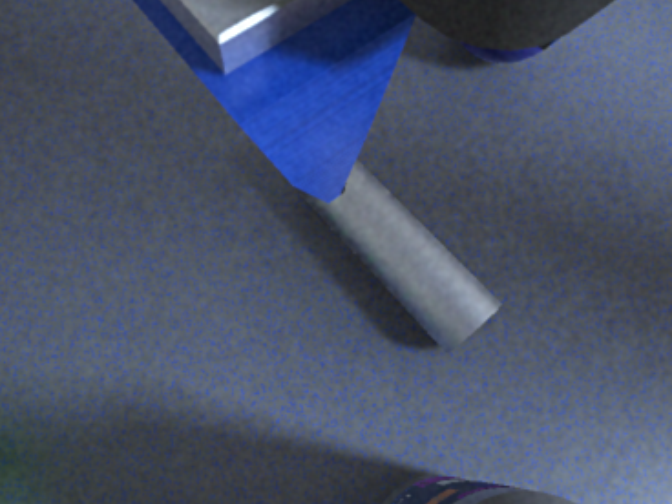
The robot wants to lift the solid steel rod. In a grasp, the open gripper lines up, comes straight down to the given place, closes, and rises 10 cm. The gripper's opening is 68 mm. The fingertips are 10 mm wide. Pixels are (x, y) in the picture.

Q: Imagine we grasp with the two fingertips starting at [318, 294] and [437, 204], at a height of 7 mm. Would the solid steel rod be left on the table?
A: No
